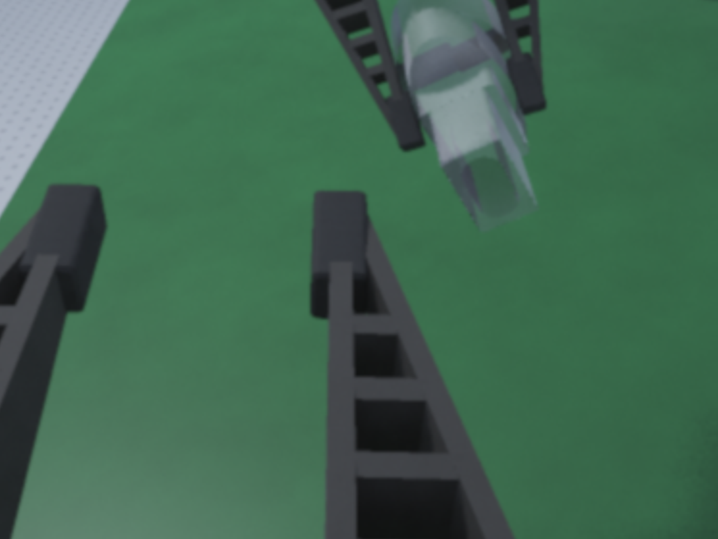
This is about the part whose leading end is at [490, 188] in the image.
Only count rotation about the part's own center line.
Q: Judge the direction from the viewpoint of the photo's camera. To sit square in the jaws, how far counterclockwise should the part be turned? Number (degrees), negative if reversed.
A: -9
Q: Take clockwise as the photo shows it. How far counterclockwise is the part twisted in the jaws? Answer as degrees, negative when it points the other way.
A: 9
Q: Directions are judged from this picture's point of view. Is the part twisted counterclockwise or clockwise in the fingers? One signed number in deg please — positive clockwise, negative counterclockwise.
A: -9
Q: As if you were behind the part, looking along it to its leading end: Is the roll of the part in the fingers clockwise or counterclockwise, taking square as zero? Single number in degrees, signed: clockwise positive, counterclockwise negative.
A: 9
